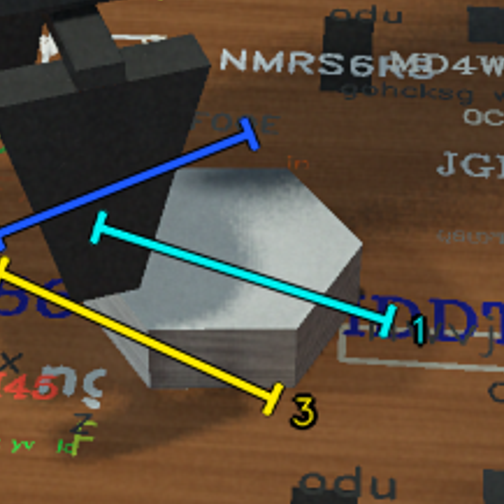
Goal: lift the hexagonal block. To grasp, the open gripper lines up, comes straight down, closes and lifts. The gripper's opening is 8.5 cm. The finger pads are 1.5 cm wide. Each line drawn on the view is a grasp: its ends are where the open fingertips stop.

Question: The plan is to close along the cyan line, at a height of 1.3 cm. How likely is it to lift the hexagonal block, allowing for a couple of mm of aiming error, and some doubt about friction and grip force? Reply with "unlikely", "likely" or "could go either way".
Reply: likely
